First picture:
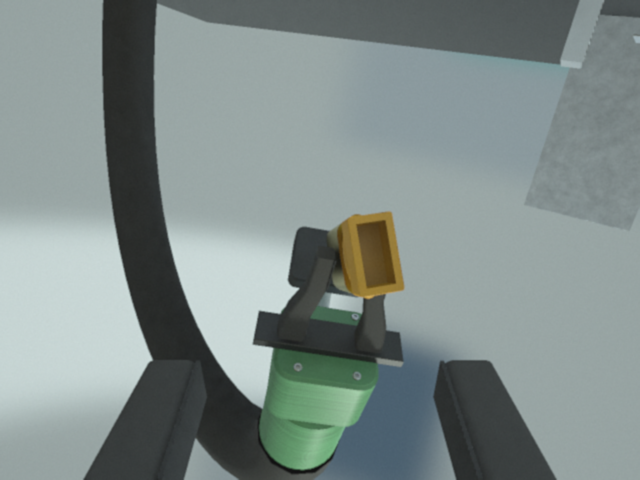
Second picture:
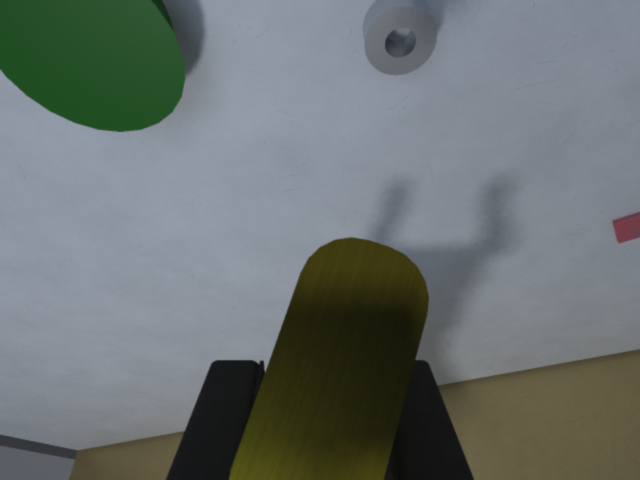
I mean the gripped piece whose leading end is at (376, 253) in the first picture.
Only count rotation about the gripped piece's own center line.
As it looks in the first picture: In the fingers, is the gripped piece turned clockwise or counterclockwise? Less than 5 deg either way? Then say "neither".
Counterclockwise
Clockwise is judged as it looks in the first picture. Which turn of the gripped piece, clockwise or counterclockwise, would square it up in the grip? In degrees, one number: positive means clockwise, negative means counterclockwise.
19
